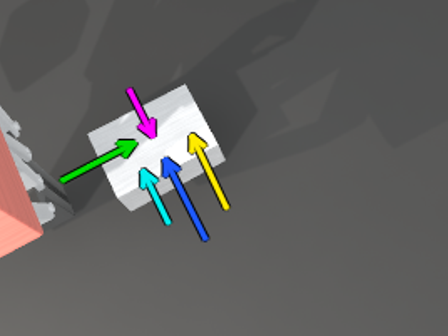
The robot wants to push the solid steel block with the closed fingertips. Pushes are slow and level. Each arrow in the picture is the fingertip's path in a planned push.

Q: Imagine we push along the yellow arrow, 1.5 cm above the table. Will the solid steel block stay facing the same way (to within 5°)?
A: No
